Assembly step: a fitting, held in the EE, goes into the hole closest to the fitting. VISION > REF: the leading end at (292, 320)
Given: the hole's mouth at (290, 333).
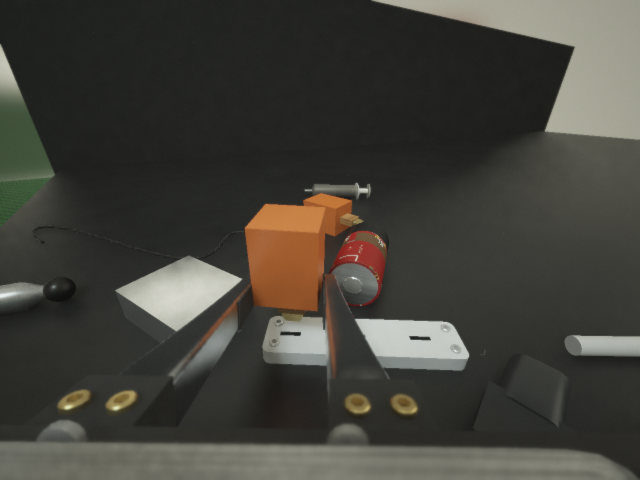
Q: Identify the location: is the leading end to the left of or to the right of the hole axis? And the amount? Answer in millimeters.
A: Right, 1.4 mm

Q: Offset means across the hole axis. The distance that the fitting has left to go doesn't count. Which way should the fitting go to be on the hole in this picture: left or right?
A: left

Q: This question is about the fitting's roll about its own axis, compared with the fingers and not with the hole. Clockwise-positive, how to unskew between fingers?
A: -6°

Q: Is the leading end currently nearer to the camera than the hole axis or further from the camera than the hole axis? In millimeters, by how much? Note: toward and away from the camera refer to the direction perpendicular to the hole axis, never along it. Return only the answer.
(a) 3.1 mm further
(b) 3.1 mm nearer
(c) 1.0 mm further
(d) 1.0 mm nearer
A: a

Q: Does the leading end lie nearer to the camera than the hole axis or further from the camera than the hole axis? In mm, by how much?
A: Further, 3.1 mm

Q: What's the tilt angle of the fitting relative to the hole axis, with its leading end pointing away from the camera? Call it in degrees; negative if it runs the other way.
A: 0

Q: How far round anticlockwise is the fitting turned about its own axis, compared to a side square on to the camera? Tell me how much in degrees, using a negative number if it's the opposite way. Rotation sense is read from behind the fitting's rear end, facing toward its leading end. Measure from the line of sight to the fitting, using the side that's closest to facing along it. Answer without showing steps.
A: -13

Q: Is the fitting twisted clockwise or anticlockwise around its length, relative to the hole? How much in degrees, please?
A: Clockwise, 5 degrees
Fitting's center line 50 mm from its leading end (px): (289, 232)
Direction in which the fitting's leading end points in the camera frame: [-0.02, 0.89, 0.45]
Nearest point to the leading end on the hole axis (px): (290, 324)
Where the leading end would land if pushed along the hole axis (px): (293, 329)
